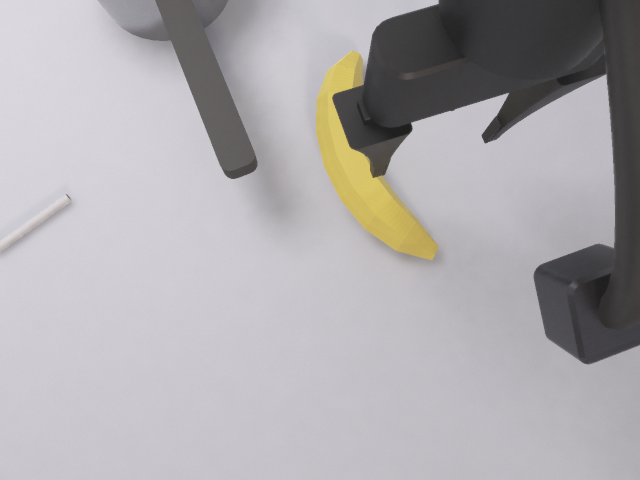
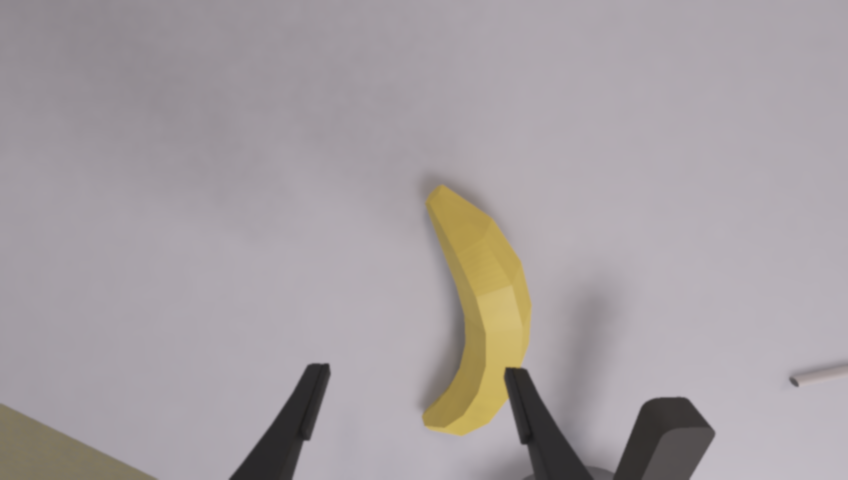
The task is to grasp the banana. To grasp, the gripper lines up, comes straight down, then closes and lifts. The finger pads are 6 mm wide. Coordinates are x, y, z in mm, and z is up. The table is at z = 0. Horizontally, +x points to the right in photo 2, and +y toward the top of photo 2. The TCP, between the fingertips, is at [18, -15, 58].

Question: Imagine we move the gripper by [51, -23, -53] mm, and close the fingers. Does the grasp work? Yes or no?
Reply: Yes

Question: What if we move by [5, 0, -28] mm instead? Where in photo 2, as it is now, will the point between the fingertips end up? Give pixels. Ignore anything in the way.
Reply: [429, 318]

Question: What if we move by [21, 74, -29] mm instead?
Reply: [479, 149]

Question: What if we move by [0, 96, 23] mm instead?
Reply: [409, 79]

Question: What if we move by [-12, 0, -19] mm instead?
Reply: [390, 333]

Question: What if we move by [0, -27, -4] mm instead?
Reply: [418, 406]

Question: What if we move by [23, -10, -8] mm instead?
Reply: [475, 372]

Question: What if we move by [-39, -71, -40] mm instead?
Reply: [353, 399]
